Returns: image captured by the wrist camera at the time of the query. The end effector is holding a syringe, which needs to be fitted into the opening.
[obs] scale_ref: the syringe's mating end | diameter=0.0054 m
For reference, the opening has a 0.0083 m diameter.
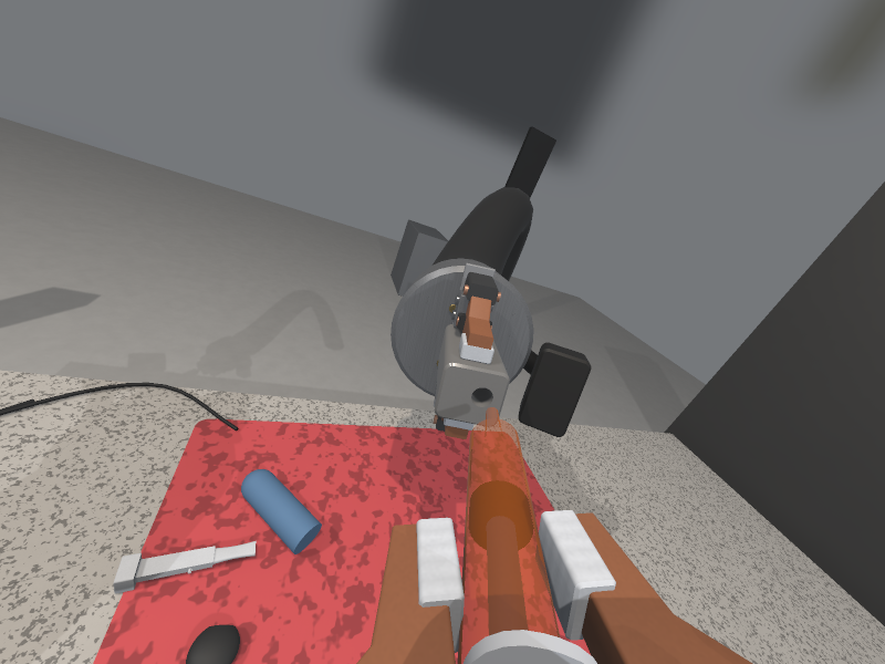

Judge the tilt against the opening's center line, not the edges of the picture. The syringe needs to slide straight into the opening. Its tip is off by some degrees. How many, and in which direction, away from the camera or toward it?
3.9 degrees, away from the camera.

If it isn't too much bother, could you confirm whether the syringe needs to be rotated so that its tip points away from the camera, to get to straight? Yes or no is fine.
No

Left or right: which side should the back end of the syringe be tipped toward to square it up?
Right

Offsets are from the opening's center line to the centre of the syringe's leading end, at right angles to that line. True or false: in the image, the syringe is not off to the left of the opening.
True

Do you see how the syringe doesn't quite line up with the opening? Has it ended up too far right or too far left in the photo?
It's ended up too far right.

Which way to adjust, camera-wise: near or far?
Near.

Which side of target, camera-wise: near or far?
Far.
